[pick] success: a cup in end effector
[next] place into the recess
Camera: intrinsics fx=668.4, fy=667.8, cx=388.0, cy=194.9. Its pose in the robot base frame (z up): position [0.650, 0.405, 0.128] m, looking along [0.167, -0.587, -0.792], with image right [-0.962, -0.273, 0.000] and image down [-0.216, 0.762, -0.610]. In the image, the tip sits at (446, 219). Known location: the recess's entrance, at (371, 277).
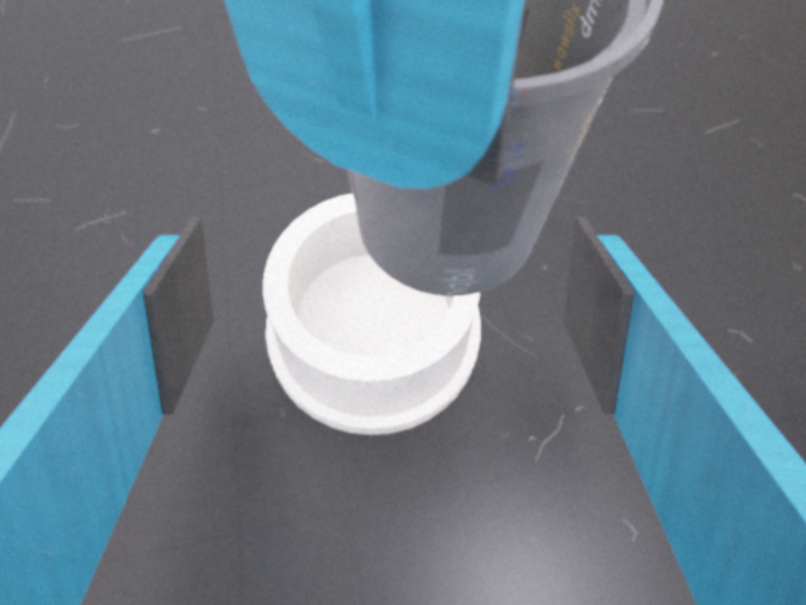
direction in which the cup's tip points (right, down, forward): [0.00, 0.61, 0.79]
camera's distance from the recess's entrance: 12.4 cm
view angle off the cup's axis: 36°
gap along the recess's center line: 28.0 mm
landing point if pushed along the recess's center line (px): (435, 311)
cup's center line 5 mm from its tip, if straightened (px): (449, 198)
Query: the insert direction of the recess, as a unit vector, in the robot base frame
[0.00, 0.00, -1.00]
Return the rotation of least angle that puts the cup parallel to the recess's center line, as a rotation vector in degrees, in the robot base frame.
[0, 0, 0]
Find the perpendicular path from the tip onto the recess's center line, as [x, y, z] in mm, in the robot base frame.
[12.9, -3.5, 0.0]
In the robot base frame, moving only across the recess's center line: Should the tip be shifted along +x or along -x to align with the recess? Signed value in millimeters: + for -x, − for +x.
-12.9
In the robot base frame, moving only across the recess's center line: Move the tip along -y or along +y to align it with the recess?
-y
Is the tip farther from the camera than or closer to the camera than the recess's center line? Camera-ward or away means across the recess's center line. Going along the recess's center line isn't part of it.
closer
